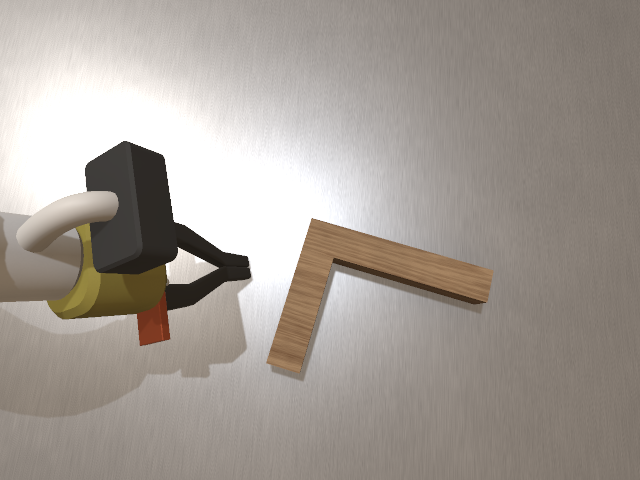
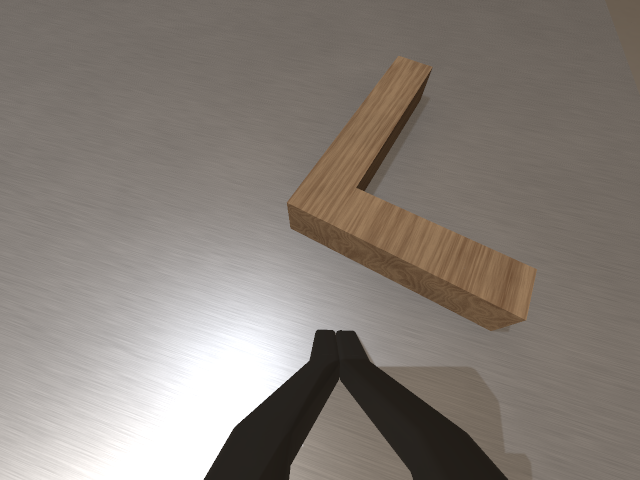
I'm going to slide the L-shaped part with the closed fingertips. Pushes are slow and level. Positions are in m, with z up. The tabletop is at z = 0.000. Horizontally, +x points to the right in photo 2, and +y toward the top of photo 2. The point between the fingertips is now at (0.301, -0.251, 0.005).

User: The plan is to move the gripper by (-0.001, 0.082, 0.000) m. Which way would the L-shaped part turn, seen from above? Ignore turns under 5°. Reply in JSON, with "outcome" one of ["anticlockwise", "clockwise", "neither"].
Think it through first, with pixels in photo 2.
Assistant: The push goes from (335, 339) to (330, 200).
In photo 2, it goes mostly up.
The center of mass is at (385, 178). Projected to the push's height, it's at (382, 186).
The push's line passes left of the center of mass.
Pushing up, left of the center of mass, turns it clockwise.
Answer: {"outcome": "clockwise"}

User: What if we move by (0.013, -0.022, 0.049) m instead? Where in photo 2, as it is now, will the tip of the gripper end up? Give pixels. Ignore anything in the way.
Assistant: (391, 392)

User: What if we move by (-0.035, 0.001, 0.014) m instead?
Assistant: (258, 332)
